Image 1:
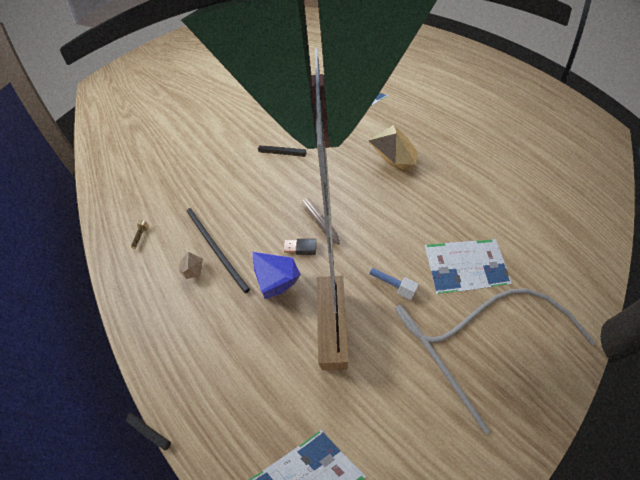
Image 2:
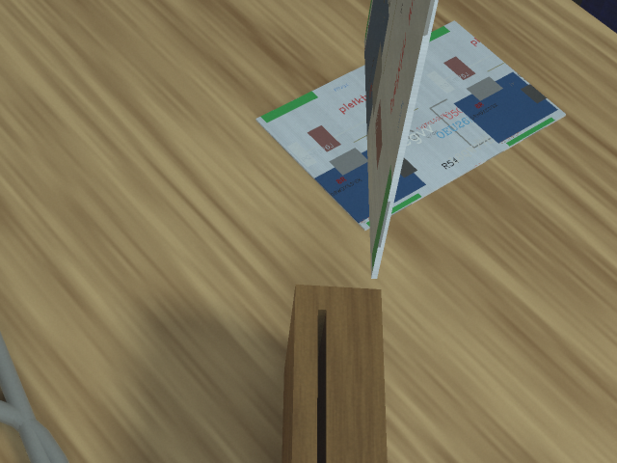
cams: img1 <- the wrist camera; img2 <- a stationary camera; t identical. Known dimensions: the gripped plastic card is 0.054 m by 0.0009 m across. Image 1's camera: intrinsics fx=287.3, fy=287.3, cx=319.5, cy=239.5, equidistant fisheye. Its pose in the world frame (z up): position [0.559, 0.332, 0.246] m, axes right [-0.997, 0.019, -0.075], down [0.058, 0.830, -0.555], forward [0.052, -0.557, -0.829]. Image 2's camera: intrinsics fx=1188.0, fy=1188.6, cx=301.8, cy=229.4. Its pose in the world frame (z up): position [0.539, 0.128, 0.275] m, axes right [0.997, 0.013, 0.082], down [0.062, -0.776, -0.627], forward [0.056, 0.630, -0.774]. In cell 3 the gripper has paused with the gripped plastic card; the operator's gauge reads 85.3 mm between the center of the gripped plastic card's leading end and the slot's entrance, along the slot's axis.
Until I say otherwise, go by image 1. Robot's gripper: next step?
It's lined up and straight, so guide it straight in.
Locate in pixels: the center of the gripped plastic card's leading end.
[332, 258]
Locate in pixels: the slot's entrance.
[336, 316]
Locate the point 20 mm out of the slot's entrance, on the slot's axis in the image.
[336, 306]
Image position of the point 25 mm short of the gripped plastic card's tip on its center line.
[330, 226]
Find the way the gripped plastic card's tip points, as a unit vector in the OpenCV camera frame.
[0.08, 0.55, 0.83]
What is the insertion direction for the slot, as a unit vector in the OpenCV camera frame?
[0.08, 0.55, 0.83]
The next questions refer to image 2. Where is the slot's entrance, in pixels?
[321, 410]
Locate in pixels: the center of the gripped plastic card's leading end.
[369, 151]
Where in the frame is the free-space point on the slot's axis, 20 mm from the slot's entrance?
[330, 362]
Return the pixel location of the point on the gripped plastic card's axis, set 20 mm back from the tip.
[386, 63]
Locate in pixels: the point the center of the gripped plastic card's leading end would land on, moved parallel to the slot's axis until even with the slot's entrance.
[321, 409]
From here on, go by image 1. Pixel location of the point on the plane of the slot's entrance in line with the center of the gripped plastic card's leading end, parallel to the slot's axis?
[336, 316]
